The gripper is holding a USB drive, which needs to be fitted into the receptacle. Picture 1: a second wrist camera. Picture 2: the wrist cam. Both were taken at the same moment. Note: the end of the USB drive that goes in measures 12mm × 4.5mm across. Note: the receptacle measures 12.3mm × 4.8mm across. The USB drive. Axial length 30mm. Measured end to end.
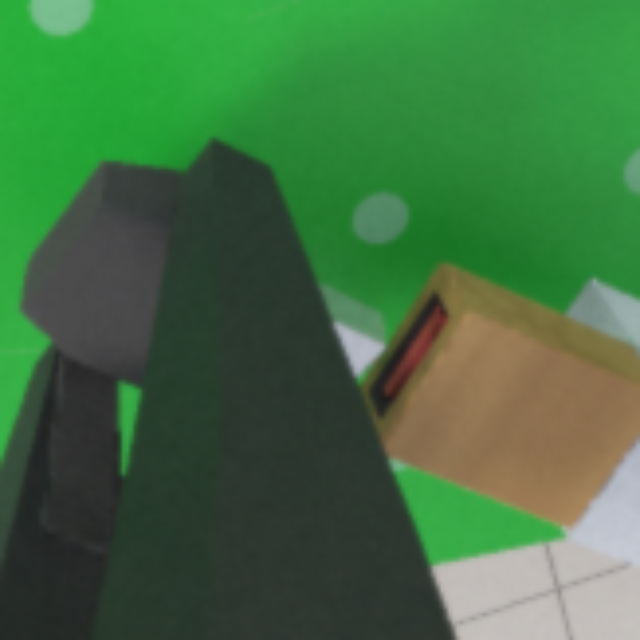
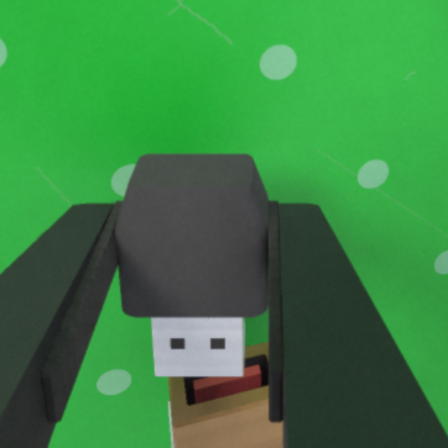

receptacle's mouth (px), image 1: [407, 355]
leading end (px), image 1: [348, 370]
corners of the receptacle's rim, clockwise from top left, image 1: [435, 288], [450, 317], [380, 422], [367, 391]
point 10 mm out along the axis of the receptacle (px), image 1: [317, 317]
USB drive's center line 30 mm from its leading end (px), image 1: [64, 237]
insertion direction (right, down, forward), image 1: [0.86, 0.41, 0.30]
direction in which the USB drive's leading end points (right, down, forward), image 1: [0.85, 0.45, 0.26]
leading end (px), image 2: [201, 362]
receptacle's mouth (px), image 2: [228, 378]
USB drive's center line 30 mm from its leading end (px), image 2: [193, 171]
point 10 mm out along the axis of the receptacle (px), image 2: [225, 325]
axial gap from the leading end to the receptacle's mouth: 4.4 mm
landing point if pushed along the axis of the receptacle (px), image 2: [202, 385]
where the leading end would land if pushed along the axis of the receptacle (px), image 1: [387, 386]

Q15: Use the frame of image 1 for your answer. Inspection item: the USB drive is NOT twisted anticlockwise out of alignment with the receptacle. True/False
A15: True

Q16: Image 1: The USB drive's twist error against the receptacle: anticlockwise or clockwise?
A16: The twist error is clockwise.

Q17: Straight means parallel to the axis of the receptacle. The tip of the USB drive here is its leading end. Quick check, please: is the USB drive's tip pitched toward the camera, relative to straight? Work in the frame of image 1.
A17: Yes

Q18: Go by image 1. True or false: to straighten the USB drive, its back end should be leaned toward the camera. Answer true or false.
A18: true

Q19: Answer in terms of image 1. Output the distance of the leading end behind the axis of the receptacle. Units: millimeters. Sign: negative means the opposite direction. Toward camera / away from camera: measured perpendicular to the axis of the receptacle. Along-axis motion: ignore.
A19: 1.5

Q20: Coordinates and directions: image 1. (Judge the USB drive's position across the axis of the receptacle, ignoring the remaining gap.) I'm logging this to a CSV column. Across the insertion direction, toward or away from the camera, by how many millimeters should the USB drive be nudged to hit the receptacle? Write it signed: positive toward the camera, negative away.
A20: 1.5

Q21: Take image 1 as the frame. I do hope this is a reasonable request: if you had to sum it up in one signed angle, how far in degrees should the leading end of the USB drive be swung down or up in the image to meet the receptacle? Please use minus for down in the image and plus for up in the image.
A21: +3°

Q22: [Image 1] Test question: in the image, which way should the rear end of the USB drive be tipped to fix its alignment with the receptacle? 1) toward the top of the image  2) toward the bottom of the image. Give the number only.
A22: 2

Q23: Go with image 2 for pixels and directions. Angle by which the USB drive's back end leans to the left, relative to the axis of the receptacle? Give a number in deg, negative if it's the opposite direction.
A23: -1

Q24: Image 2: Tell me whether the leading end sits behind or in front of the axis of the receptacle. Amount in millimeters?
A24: in front, 0.4 mm

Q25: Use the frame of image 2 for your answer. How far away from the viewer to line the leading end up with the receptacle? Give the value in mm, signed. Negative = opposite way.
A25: 0.4
